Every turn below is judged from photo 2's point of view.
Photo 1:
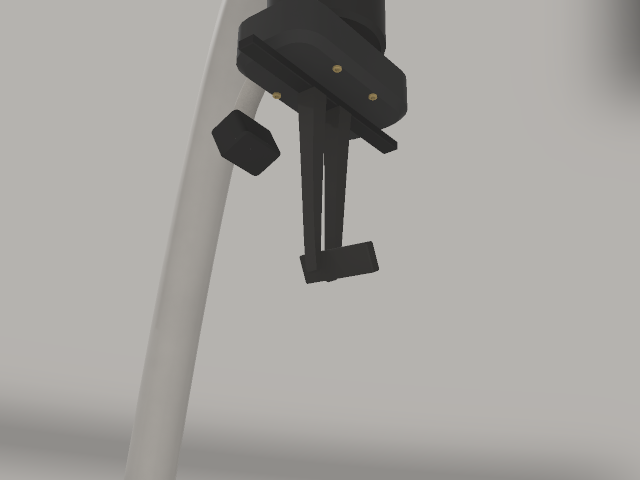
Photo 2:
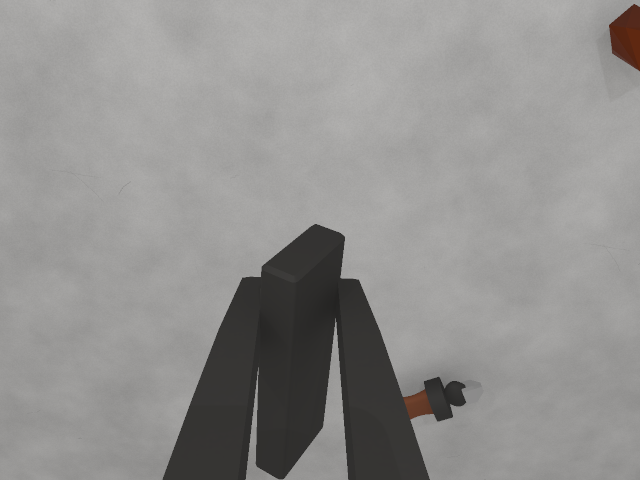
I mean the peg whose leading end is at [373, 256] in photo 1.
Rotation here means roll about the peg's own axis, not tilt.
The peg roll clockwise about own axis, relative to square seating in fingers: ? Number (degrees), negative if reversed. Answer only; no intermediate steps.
31
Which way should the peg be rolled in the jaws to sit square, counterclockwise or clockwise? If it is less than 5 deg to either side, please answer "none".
Counterclockwise
